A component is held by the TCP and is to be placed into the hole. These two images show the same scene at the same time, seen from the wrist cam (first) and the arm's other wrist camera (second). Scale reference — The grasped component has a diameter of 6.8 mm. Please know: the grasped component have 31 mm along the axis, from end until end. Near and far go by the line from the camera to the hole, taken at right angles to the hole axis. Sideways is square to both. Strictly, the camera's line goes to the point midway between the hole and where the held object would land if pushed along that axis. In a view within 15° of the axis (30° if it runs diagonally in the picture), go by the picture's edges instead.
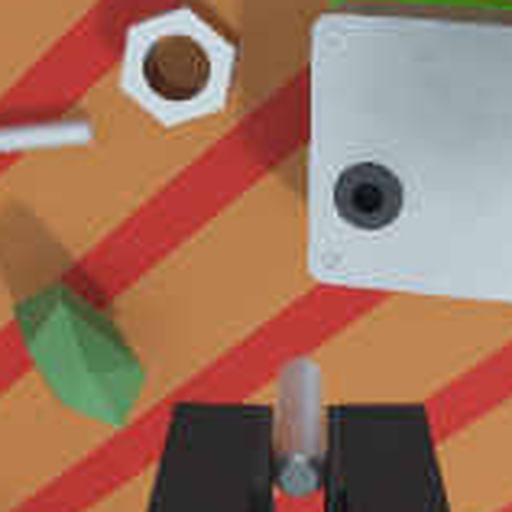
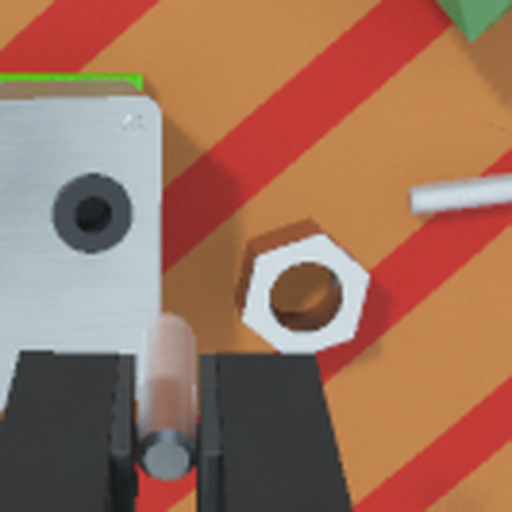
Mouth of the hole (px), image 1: [367, 198]
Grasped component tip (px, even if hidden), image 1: [300, 374]
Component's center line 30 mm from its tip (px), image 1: [299, 476]
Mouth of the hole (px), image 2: [93, 215]
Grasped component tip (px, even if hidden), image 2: [167, 333]
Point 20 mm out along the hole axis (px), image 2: [109, 244]
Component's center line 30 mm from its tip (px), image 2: [166, 456]
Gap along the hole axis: 72 mm
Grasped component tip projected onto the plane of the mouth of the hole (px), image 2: [90, 199]
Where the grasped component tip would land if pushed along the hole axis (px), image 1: [369, 211]

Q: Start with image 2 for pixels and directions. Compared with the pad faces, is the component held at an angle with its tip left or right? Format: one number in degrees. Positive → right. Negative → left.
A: 0.0

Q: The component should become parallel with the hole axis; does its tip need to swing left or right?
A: Left

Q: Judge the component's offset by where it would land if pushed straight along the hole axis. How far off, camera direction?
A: 3 mm too close to the camera.

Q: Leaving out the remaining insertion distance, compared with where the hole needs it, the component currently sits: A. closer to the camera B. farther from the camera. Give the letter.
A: A

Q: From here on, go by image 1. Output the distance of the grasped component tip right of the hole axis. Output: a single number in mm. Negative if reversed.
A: 2

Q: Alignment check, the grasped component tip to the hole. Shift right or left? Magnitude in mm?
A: Left, 2 mm

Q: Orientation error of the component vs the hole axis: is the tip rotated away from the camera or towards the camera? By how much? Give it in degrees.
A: Away, 9.2°

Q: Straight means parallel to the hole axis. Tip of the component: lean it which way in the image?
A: Right

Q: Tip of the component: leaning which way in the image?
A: Left
